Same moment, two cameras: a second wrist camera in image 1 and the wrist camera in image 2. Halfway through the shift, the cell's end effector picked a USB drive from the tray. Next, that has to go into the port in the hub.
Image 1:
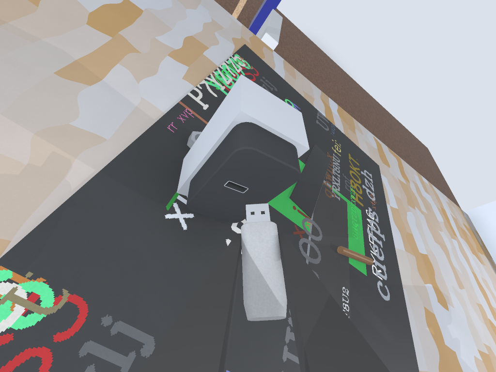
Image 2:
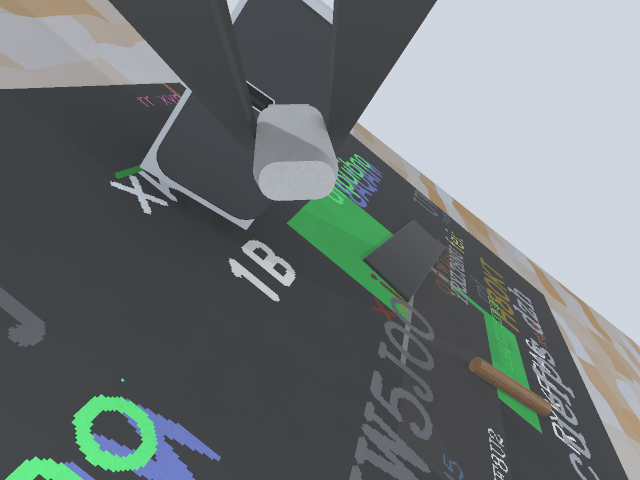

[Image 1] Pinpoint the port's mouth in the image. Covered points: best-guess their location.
(236, 187)
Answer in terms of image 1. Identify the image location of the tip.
(257, 205)
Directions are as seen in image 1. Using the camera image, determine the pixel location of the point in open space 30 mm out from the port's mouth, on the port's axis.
(235, 237)
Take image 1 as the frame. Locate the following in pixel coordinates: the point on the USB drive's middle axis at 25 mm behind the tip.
(260, 250)
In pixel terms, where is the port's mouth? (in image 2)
(253, 96)
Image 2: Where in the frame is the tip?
(288, 111)
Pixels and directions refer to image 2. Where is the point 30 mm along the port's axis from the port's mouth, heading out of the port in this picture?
(244, 126)
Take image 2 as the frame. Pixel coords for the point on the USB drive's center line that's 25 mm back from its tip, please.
(292, 137)
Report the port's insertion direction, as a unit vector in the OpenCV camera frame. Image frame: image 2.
[-0.05, -0.50, 0.86]
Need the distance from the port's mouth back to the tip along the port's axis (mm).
12
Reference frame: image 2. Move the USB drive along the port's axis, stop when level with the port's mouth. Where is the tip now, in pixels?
(289, 101)
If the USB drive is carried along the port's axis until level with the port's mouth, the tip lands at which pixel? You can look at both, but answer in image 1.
(256, 188)
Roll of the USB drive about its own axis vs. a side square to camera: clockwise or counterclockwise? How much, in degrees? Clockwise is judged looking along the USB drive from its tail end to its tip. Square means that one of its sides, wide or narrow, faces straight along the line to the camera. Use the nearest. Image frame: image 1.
2° clockwise
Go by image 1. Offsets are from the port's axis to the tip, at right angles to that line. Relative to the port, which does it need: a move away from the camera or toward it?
toward
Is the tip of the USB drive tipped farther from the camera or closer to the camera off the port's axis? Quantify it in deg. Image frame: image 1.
1° farther
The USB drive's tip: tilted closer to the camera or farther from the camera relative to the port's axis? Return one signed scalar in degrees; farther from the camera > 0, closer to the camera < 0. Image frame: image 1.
1
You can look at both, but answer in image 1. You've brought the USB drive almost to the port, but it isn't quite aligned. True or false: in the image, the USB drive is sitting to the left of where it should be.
False
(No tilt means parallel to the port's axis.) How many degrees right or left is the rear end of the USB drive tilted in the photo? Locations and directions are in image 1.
2° right.
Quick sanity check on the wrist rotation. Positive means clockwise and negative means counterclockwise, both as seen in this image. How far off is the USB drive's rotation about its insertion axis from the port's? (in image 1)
-37°
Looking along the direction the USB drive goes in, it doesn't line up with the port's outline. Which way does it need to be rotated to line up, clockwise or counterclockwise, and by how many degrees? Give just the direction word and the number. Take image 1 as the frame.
clockwise 37
